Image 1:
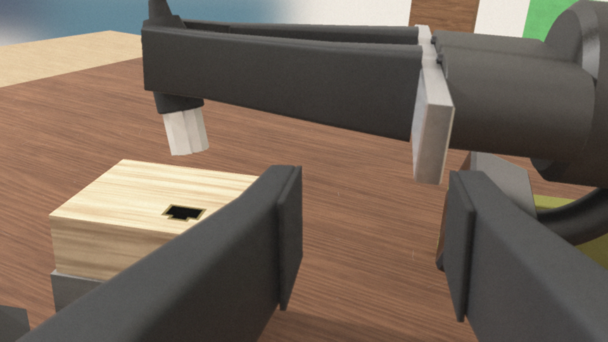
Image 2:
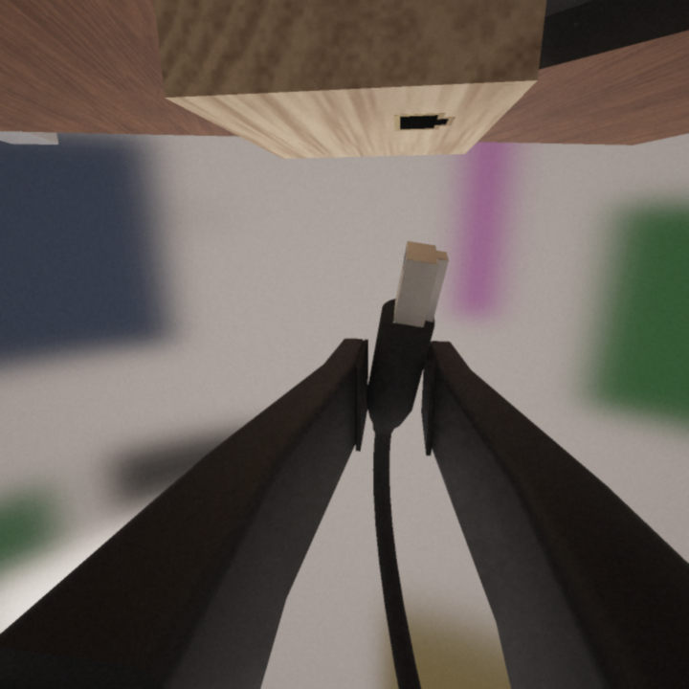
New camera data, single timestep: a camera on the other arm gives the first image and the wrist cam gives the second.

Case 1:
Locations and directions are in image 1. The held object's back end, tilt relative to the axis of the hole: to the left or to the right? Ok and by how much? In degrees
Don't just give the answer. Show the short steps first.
Tip at (190, 152)
30 mm back along its center line: (171, 66)
If it were straight, that would be at (189, 67)
The difference has a component of 17.4 px to the left
At about 3.06 px/mm, that's 17.4 / 3.06 = 5.7 mm
Its back end leans asin(5.7 / 30) = 11° that way, so its tip points to the right
So: Left, 11°
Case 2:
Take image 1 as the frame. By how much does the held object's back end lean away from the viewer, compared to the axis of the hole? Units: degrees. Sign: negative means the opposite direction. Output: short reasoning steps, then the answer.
If it were straight, the held object would be seen about 69° from end-on
It's seen about 83° from end-on
Its back end leans 83 - 69 = 14° away from the viewer, so its tip points toward the viewer
So: 14
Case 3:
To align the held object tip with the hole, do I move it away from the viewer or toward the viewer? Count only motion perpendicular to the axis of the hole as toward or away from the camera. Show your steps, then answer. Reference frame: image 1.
Image 1: tip at (190, 152), hole at (184, 212)
Image 2: tip at (422, 251), hole at (417, 122)
Let g be the gap along the axis, d the offset away from image 1's camera, and s the offset to the right in image 1
s ≈ 2.9 mm
In image 1 it looks 21.0 mm out along the axis: 0.89 g + 0.46 d = 21.0
In image 2 it looks 2.0 mm across the axis (right is positive): -0.94 d - 0.34 s = 2.0
Solving: g = 25.2 mm, d = -3.2 mm
So: Away
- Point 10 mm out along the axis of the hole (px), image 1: (183, 187)
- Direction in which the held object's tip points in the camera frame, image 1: [0.17, 0.96, 0.21]
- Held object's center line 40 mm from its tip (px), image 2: (390, 396)
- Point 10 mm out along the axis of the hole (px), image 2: (415, 175)
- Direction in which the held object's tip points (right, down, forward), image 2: [0.11, -0.83, -0.54]
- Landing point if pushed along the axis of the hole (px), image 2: (428, 117)
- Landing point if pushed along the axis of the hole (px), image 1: (192, 215)
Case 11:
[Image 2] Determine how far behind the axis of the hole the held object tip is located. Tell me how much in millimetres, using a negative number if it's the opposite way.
-3.8
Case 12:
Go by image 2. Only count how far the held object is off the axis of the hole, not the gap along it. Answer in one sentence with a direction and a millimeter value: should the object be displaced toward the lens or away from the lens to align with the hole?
It should be displaced 3.8 mm away from the lens.
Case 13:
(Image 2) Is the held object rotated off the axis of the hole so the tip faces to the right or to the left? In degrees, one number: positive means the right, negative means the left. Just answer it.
9
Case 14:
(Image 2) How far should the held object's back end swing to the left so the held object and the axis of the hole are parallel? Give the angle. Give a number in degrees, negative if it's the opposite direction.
-9
